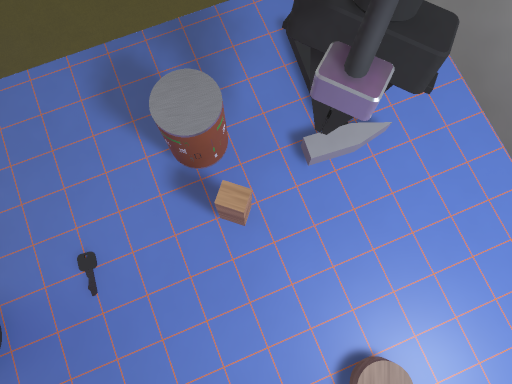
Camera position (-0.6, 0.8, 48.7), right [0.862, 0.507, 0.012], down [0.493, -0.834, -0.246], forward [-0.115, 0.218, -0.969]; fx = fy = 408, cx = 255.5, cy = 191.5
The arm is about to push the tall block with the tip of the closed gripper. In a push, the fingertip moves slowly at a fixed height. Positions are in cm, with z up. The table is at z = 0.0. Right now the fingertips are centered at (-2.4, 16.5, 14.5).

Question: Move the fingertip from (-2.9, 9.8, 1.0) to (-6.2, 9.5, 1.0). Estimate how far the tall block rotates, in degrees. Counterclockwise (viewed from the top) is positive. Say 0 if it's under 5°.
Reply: 37
